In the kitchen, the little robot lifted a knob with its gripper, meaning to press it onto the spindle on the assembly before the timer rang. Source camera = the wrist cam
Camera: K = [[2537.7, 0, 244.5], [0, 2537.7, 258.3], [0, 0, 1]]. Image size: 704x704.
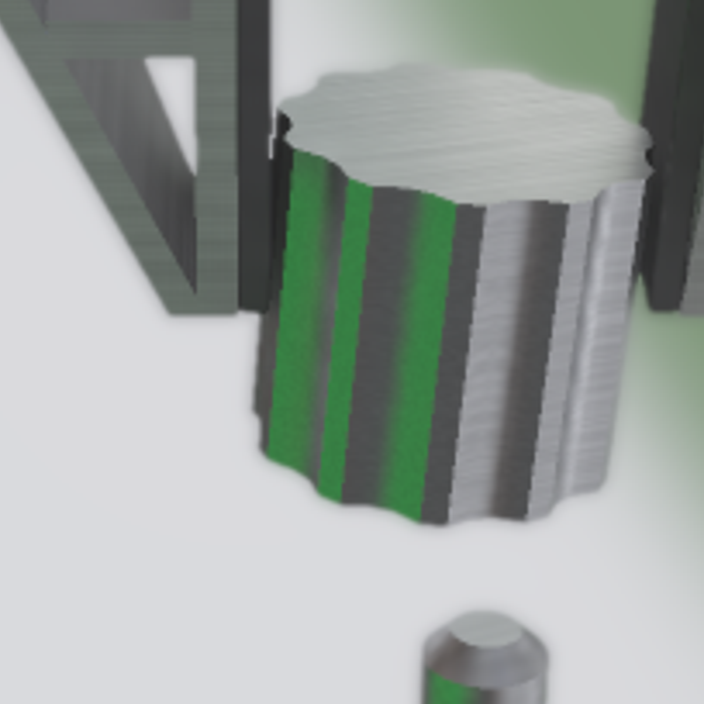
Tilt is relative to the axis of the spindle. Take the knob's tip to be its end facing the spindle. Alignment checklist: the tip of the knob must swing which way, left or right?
right
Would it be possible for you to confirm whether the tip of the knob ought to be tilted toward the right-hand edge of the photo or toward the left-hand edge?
It ought to be tilted toward the right-hand edge.
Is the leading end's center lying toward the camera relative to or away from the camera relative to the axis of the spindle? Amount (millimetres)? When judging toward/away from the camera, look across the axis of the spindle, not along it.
Toward, 0.6 mm
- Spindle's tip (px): [486, 627]
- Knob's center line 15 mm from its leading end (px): [463, 165]
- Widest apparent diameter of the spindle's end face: 72 px
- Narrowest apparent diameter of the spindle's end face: 38 px
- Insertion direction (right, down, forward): [0.00, 0.92, 0.40]
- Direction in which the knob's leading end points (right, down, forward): [-0.07, 0.91, 0.41]
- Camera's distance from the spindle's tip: 13.7 cm
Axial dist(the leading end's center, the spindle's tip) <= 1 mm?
No
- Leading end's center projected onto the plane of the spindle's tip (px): [425, 630]
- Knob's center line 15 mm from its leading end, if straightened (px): [440, 162]
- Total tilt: 4°
